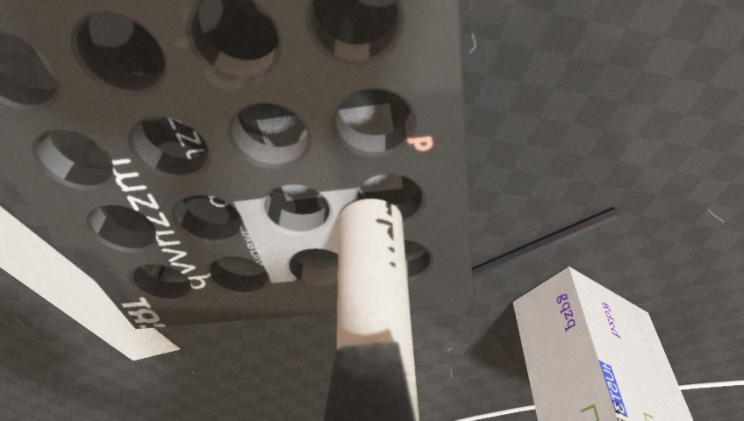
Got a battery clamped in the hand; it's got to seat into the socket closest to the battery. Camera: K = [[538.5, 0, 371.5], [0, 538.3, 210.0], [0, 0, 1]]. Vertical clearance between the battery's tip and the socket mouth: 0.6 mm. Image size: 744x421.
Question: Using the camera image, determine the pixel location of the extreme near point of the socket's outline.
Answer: [389, 176]
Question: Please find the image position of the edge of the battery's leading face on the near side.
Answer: [369, 198]
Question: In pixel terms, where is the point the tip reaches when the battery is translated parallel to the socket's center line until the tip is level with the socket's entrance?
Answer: [370, 217]
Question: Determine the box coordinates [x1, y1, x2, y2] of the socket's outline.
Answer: [355, 176, 422, 224]
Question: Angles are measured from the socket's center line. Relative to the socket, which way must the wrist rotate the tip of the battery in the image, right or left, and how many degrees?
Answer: Right, 2 degrees
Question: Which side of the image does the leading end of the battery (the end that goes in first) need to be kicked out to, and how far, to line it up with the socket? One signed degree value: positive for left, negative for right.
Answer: -2°
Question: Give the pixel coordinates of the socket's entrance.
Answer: [389, 201]
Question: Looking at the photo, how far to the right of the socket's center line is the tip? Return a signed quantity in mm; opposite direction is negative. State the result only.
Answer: -4
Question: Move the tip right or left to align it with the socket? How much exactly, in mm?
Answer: right, 4 mm
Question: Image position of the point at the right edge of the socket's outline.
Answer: [422, 201]
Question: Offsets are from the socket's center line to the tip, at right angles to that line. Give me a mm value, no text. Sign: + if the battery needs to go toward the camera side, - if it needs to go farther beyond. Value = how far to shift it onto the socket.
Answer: 5
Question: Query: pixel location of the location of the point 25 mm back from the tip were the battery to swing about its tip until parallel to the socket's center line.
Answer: [368, 311]
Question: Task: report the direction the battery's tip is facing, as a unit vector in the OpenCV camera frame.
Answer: [-0.03, -0.75, 0.66]
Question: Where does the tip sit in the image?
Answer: [370, 219]
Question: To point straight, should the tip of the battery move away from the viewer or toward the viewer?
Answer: away
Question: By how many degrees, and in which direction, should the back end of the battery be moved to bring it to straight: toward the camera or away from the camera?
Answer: 4°, toward the camera
